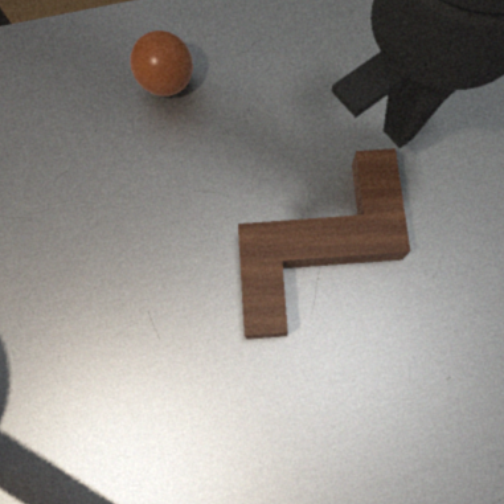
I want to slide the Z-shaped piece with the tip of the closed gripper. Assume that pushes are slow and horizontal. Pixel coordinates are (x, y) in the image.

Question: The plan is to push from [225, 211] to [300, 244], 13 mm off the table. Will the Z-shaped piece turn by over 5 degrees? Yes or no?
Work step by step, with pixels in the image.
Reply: In the image, it goes mostly right.
The center of mass is at [322, 242].
The push's line passes below the center of mass.
Pushing right, below the center of mass, turns it counterclockwise.
Answer: Yes
